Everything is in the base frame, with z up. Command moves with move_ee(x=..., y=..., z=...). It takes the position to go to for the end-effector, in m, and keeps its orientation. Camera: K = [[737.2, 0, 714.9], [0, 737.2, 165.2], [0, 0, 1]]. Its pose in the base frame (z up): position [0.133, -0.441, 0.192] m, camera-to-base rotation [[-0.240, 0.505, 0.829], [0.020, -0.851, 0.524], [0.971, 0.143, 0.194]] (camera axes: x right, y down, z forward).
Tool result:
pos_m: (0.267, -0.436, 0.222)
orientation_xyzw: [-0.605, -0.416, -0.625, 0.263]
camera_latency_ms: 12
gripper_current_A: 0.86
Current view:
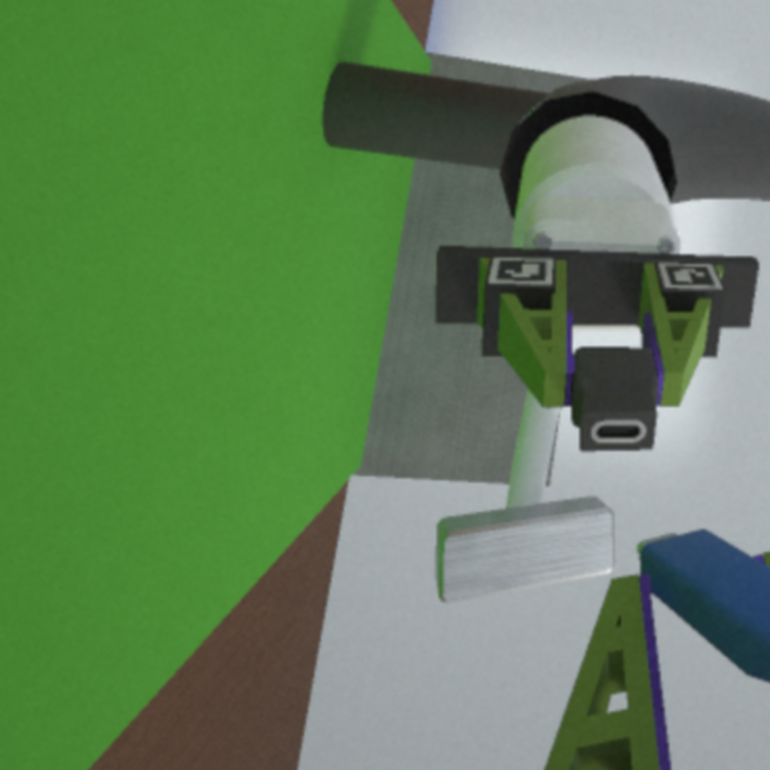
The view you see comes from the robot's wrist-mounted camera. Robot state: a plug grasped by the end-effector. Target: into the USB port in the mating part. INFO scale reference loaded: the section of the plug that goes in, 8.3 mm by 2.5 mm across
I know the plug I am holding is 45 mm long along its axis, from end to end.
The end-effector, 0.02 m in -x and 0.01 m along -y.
move_ee(x=0.247, y=-0.446, z=0.222)
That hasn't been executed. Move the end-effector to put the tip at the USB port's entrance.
move_ee(x=0.275, y=-0.416, z=0.214)
